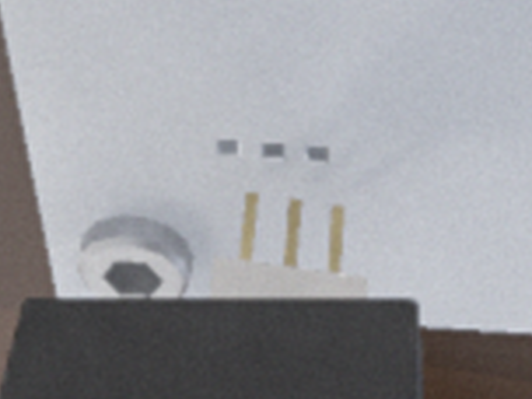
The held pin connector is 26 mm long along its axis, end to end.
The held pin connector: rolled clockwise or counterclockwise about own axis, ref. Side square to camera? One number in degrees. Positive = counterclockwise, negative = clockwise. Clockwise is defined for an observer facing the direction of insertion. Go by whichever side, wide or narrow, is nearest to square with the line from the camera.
-3
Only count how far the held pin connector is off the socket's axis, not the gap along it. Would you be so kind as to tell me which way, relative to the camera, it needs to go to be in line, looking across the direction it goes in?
Toward the camera
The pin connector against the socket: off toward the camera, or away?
away
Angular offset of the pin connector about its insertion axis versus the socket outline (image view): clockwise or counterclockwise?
clockwise
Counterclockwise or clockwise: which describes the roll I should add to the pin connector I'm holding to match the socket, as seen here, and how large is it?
Counterclockwise, 6°.
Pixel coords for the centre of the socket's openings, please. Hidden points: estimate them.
(272, 152)
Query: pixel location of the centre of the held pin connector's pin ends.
(295, 203)
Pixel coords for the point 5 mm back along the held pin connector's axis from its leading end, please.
(289, 268)
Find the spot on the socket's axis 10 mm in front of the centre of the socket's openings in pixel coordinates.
(259, 287)
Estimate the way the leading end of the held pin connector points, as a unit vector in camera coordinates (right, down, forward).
[0.00, -0.84, 0.54]
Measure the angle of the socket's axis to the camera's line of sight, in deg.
46°
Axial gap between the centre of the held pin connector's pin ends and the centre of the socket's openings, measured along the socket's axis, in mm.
1.1 mm
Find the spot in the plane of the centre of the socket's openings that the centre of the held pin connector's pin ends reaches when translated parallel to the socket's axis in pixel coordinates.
(296, 189)
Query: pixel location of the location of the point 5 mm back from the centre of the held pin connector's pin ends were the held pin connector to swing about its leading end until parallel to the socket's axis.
(289, 268)
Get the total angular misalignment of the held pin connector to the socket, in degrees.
0°
